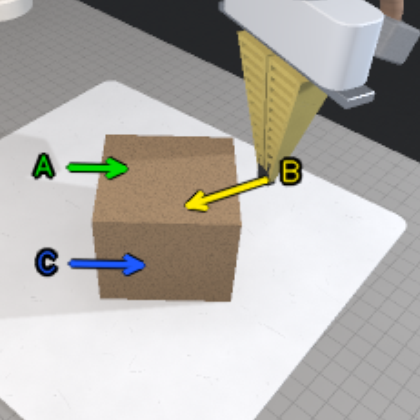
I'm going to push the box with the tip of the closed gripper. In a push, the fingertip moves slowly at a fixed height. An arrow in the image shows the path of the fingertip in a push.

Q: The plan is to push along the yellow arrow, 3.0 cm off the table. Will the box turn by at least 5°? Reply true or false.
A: true
